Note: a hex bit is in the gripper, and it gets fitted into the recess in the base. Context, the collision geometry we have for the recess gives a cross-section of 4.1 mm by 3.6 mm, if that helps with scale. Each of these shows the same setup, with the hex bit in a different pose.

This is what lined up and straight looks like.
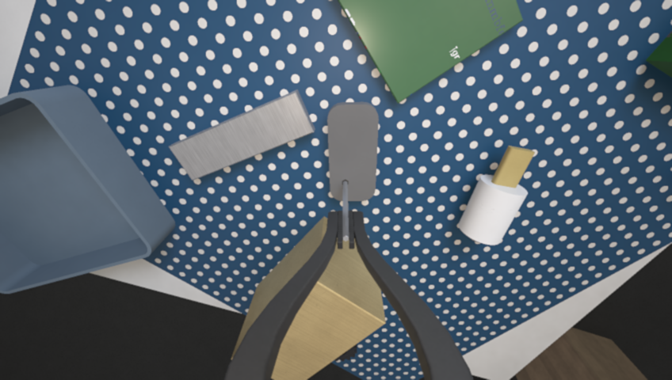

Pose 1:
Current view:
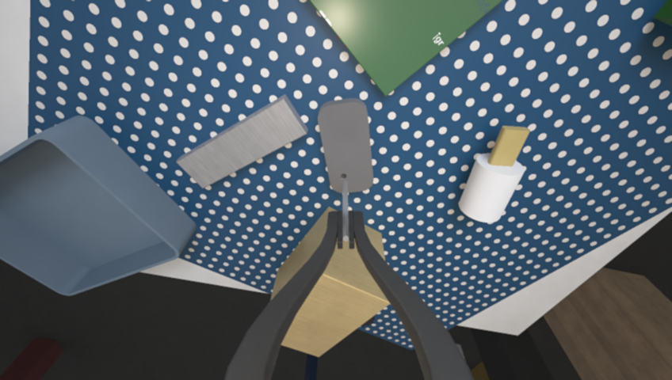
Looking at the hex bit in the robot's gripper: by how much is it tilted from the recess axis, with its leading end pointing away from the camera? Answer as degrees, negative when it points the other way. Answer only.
8

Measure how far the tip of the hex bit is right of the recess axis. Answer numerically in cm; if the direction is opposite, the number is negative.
0.1

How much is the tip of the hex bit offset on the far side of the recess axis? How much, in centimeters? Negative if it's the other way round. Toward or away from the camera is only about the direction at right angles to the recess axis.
-0.1
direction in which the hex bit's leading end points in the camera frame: [0.02, -0.46, 0.89]

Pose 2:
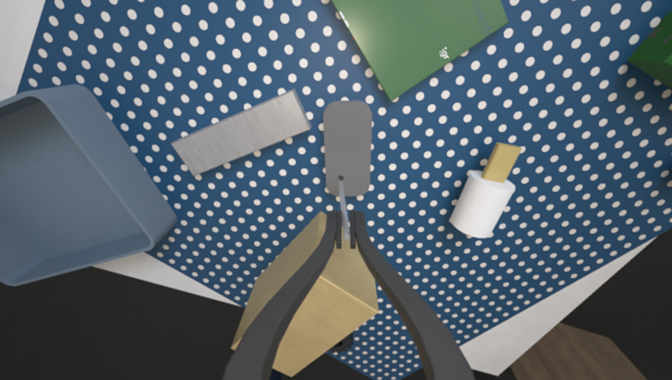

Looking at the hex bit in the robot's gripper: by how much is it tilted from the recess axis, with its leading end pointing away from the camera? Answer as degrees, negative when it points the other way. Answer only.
1

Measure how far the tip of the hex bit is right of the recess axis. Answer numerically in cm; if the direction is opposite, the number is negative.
0.0

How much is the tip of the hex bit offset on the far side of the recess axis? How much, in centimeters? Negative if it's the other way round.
0.0
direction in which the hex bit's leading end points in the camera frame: [-0.04, -0.45, 0.89]

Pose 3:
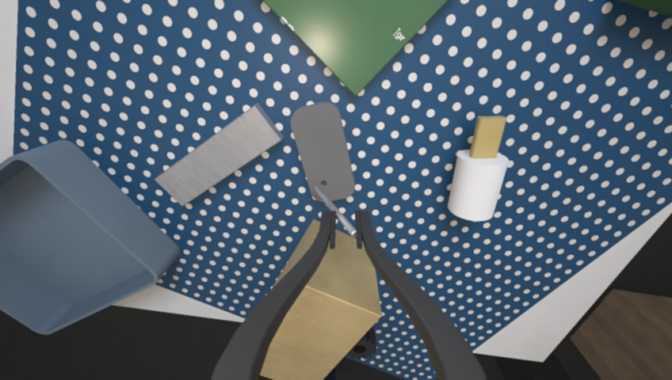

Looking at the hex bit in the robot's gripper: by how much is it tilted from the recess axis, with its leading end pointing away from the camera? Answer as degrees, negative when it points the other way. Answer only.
8

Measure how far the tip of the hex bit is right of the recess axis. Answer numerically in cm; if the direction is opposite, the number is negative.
-0.4

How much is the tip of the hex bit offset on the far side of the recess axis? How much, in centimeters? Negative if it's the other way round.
0.2
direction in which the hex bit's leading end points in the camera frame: [-0.37, -0.37, 0.85]

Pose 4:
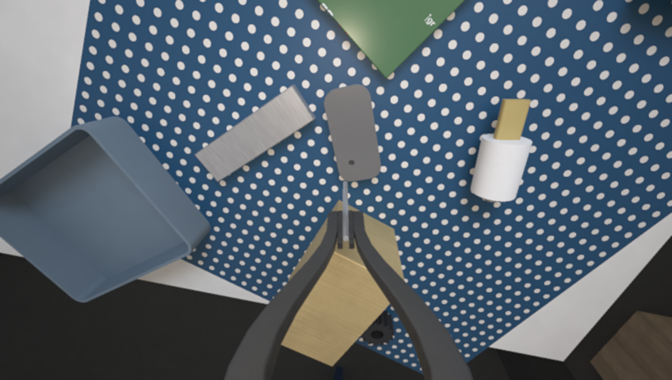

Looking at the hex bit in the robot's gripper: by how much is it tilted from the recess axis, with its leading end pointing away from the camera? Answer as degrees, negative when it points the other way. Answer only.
-2

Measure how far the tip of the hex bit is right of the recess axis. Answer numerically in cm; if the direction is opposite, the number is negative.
-0.3

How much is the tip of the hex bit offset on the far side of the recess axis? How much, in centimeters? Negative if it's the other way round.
0.8
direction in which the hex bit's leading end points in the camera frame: [0.02, -0.46, 0.89]

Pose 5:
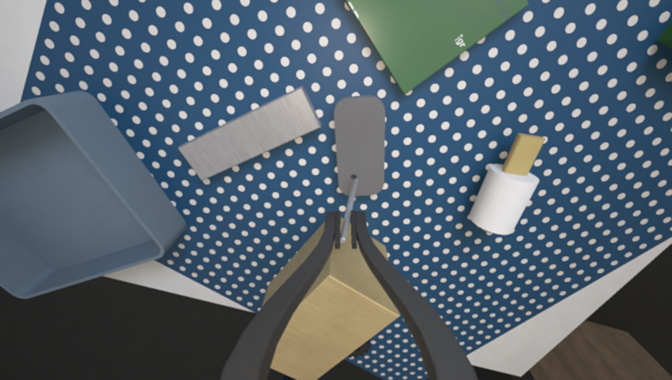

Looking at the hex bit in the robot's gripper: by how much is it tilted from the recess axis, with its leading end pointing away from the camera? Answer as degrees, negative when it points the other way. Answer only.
-3

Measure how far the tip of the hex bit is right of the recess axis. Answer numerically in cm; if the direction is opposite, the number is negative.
0.1

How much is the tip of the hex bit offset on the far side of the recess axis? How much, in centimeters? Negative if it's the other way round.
0.1
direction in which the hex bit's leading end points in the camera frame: [0.17, -0.51, 0.84]

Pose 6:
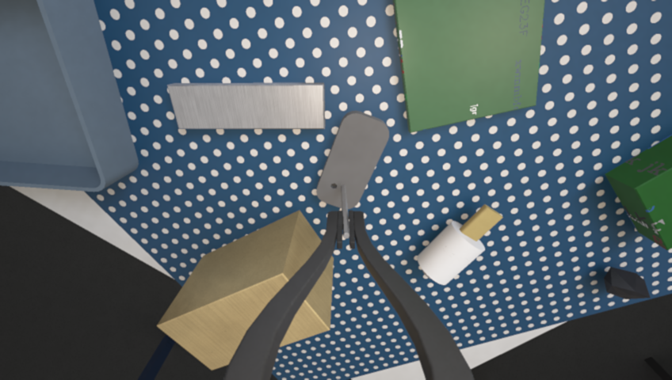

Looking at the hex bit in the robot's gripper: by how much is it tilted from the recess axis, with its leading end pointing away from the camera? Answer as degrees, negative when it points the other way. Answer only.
4

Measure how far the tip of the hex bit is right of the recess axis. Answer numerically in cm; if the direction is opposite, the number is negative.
0.6

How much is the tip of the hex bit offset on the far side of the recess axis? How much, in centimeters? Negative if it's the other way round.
0.0
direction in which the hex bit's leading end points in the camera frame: [0.00, -0.40, 0.92]

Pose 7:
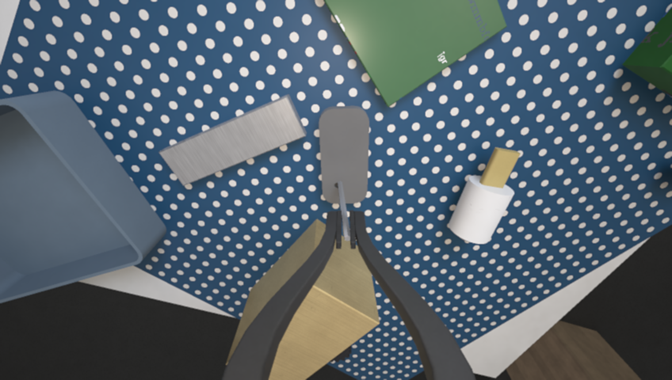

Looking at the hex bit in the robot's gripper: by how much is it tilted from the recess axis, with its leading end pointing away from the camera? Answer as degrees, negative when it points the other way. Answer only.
0

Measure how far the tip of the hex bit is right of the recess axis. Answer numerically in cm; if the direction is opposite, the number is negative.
0.2

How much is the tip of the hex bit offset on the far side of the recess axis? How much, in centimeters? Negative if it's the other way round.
-0.2
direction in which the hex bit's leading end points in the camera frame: [-0.05, -0.46, 0.89]
